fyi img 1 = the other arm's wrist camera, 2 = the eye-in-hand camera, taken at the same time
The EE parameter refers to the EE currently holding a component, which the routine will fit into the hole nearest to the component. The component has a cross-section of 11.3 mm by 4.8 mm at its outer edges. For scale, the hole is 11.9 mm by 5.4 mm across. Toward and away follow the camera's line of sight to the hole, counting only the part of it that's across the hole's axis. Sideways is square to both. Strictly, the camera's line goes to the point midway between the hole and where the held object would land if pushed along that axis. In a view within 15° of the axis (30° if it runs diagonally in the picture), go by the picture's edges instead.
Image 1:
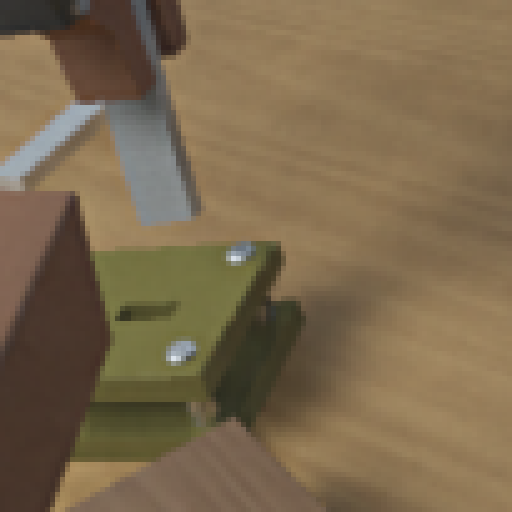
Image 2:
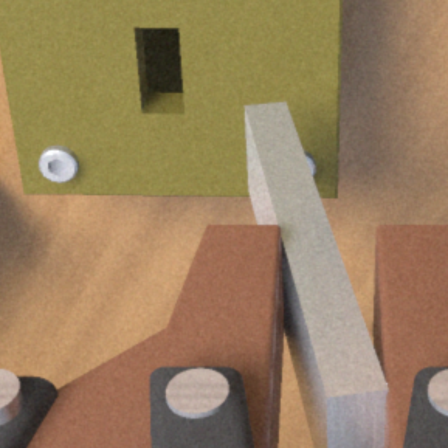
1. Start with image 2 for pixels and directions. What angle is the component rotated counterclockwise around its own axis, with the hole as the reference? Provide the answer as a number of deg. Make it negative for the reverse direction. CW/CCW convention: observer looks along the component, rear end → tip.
1

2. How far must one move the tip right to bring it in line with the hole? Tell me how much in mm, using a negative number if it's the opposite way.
-14.0

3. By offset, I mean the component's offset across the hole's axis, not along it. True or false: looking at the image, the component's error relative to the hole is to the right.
True

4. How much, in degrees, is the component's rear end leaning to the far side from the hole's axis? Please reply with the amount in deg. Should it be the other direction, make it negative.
-5

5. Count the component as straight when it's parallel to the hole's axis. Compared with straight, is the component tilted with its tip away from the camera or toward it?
It's tilted with its tip away from the camera.

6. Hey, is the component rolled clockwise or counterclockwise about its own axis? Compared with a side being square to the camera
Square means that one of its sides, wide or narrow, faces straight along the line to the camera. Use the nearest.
clockwise

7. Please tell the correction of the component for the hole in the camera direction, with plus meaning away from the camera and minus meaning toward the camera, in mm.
-0.9 mm

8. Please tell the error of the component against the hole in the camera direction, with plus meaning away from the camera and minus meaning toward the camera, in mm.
+0.9 mm
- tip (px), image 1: [172, 217]
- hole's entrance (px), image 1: [146, 311]
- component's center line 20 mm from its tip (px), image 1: [141, 115]
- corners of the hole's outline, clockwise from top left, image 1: [124, 304], [180, 301], [169, 319], [113, 321]
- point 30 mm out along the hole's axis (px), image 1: [92, 170]
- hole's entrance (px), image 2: [160, 71]
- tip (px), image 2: [266, 147]
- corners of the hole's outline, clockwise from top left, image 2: [133, 27], [179, 28], [184, 114], [141, 113]
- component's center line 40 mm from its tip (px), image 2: [333, 368]
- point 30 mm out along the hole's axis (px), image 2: [122, 213]
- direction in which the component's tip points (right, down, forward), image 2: [-0.19, -0.51, 0.84]
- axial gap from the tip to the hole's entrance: 11.3 mm
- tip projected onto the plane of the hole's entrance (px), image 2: [271, 98]
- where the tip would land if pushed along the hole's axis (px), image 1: [190, 268]

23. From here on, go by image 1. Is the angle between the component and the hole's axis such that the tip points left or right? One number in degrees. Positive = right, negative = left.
-3

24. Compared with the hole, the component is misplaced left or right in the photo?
Right

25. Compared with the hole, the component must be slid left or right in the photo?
Left
